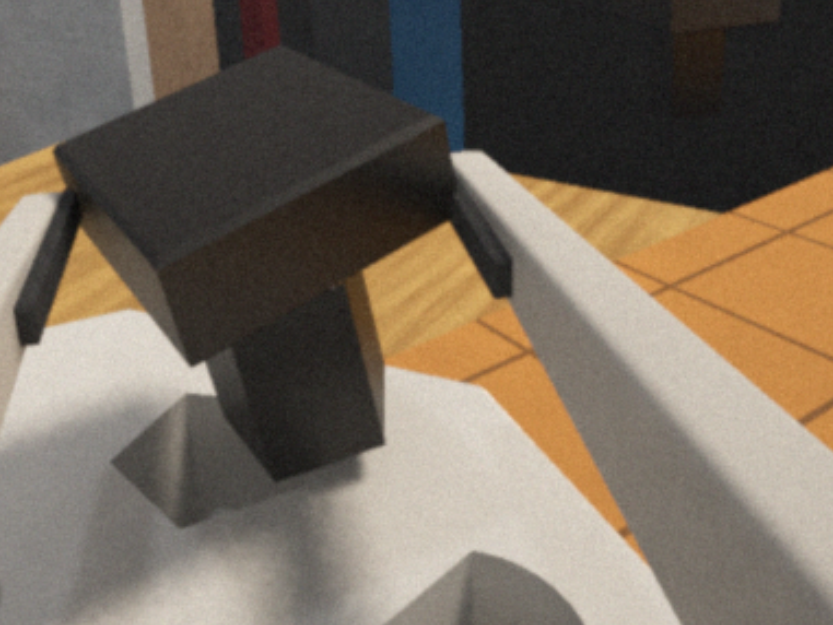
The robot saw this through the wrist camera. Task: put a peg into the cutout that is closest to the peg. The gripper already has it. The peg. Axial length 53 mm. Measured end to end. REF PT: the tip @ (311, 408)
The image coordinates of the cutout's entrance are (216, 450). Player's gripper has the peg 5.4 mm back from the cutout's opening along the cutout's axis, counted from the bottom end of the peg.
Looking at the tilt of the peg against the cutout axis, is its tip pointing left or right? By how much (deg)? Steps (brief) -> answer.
Tip at (311, 408)
50 mm back along its center line: (235, 146)
If it were straight, that would be at (286, 118)
The difference has a component of 55.4 px left
At about 6.93 px/mm, that's 55.4 / 6.93 = 8.0 mm
Its top leans asin(8.0 / 50) = 9° that way, so its tip points right
Final answer: right, 9 deg

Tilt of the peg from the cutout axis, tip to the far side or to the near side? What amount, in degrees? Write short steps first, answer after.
If it were straight, the peg would be seen about 54° from end-on
It's seen about 46° from end-on
Its top leans 54 - 46 = 8° to the near side, so its tip points to the far side
Final answer: far side, 8 deg

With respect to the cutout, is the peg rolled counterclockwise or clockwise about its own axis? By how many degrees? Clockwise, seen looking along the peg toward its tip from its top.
clockwise, 11 deg
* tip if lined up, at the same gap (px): (212, 421)
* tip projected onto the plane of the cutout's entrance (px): (313, 436)
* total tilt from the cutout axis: 12 deg
